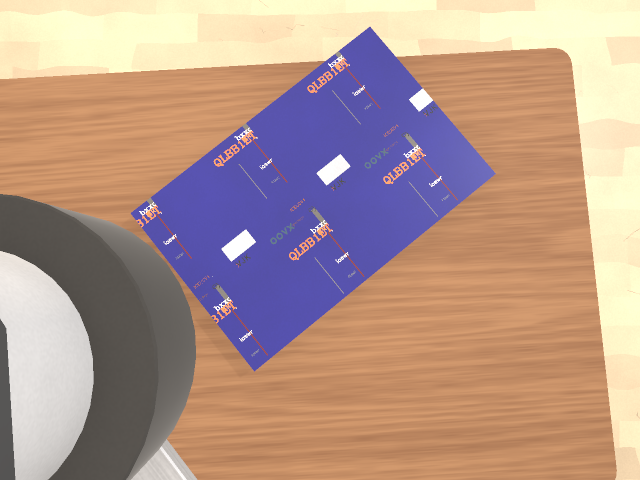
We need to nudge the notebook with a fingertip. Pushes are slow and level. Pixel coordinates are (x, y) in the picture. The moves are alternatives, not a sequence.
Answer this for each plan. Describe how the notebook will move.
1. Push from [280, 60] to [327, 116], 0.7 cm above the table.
It slides, and turns clockwise by about 10° (seen from above).
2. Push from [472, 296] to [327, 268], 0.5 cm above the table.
It slides, and turns clockwise by about 15° (seen from above).
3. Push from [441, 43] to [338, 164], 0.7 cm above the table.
It slides along with almost no turn.
